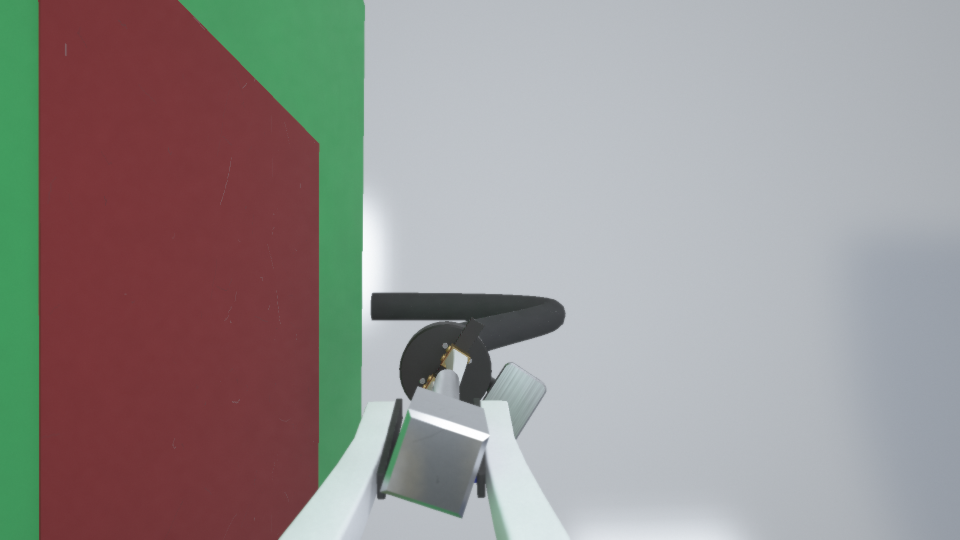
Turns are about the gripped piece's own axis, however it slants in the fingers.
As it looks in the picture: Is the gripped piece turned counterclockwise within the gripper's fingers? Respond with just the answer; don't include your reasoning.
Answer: No

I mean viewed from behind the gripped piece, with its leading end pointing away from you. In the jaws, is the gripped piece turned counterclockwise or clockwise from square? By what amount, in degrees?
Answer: 19 degrees clockwise

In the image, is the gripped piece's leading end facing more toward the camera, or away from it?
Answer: Away

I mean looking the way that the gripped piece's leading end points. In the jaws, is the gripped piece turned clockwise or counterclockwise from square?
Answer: Clockwise

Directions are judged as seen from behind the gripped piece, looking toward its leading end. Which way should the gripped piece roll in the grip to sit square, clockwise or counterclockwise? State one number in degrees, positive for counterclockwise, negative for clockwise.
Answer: +19
